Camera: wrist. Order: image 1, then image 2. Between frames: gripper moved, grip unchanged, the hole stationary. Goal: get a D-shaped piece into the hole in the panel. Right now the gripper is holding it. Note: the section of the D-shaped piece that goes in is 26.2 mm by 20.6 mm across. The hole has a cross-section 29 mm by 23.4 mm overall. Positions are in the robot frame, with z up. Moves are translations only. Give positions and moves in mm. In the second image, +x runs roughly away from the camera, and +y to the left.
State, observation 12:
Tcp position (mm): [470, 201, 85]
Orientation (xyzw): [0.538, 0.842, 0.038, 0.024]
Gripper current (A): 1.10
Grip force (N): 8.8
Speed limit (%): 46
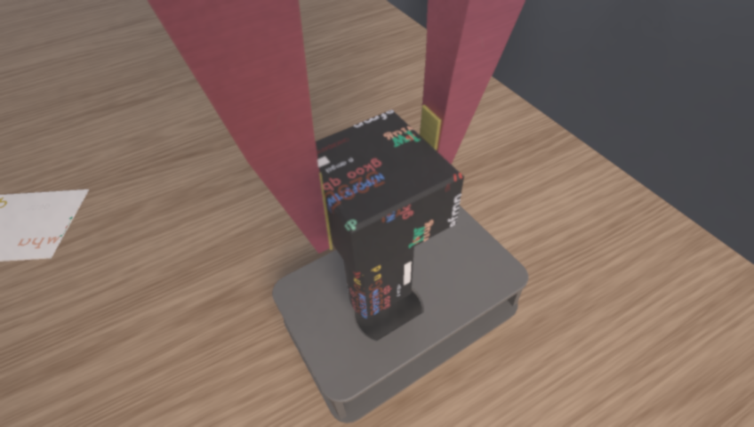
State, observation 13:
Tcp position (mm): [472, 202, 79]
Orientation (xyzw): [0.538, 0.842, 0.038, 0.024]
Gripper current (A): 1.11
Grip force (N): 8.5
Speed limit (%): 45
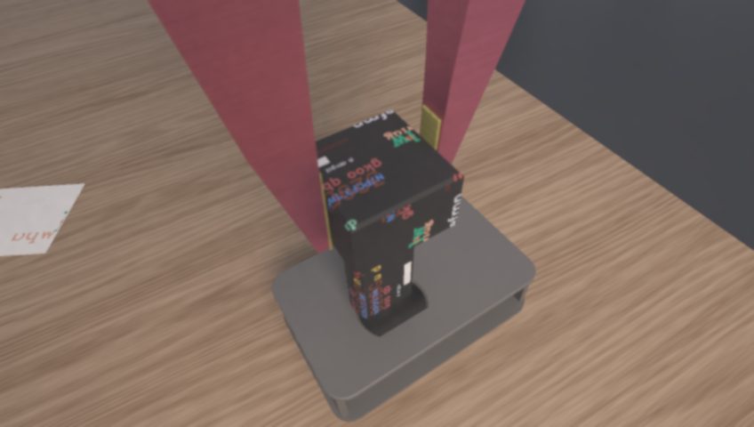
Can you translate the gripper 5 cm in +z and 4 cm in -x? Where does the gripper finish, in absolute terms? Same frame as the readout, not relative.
[432, 202, 129]
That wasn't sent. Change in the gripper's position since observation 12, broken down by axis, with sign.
[2, 1, -6]
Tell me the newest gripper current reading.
1.11 A
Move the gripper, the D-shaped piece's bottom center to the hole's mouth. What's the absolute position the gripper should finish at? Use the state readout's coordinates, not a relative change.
[467, 198, 77]
